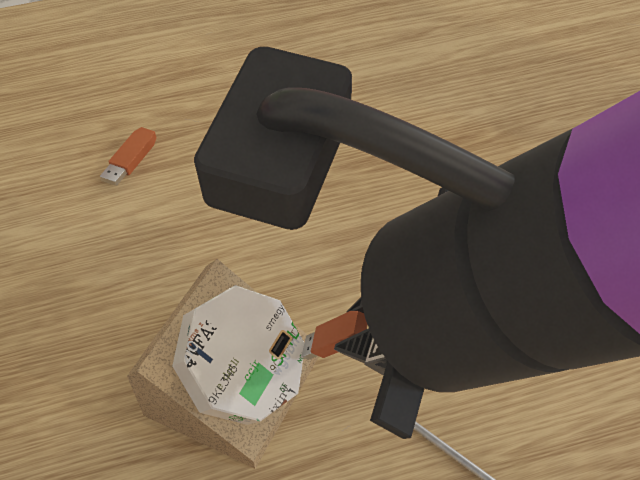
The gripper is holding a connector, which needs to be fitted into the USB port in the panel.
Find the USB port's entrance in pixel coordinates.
(280, 344)
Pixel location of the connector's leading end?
(307, 347)
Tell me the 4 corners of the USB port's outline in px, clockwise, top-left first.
(282, 331), (290, 337), (278, 357), (270, 351)
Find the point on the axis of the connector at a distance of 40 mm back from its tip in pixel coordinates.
(351, 328)
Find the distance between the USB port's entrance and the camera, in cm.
40.6 cm
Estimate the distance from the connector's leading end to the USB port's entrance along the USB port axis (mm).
1.0 mm
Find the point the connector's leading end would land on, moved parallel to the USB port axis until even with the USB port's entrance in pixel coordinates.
(306, 348)
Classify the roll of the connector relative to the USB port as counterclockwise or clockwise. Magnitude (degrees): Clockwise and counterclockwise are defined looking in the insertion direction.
counterclockwise, 16 degrees
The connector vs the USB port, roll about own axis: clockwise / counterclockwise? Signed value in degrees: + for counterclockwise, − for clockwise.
16
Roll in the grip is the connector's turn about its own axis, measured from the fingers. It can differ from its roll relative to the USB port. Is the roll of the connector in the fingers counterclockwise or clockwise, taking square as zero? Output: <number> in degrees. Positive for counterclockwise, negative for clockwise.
6
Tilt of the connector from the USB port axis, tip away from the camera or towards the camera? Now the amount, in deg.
towards, 1 degree
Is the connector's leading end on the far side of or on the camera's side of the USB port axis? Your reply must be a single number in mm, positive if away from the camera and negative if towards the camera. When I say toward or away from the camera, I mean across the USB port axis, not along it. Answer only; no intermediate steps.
13.4
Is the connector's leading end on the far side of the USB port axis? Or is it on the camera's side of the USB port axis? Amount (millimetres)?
far side, 13.4 mm
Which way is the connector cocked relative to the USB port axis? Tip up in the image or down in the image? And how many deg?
down, 2 degrees
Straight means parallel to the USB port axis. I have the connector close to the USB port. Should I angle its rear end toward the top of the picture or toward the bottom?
Bottom
